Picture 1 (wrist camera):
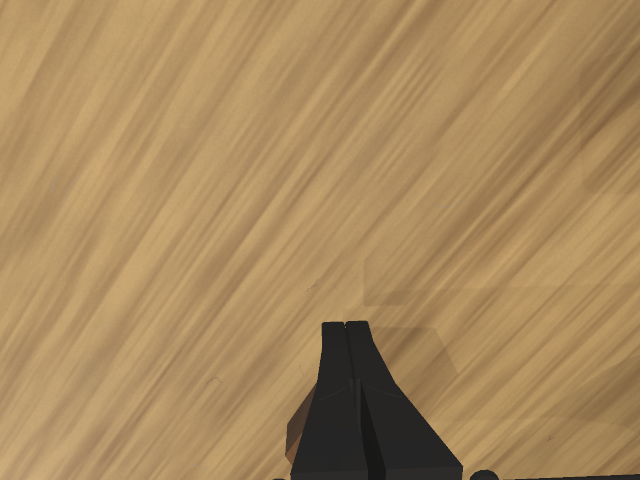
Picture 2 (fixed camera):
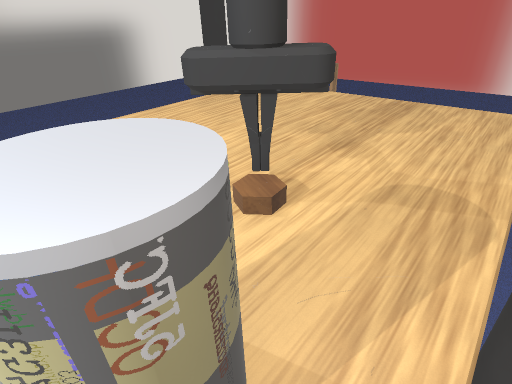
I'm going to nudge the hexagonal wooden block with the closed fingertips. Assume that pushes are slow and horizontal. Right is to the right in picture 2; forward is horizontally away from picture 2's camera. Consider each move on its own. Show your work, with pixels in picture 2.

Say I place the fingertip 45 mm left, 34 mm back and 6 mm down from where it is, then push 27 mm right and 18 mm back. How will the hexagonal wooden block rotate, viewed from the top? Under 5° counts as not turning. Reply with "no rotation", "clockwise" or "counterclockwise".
Center of mass: (259, 193)
Path: (211, 190) to (240, 200)
Looking along the push, its line passes 15 mm right of the center of mass.
Pushing on the right turns it counterclockwise.
Answer: counterclockwise

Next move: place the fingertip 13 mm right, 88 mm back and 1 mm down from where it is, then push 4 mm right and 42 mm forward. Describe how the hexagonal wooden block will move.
Center of mass: (259, 193)
Path: (281, 219) to (282, 191)
Looking along the push, its line passes 20 mm right of the center of mass.
Pushing on the right turns it counterclockwise.
Answer: It slides, and turns counterclockwise by about 40° (seen from above).

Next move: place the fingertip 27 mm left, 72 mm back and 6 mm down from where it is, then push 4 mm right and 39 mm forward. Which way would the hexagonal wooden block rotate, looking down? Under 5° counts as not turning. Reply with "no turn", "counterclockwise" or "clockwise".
Center of mass: (259, 193)
Path: (227, 214) to (235, 190)
Looking along the push, its line passes 22 mm left of the center of mass.
Pushing on the left turns it clockwise.
Answer: clockwise
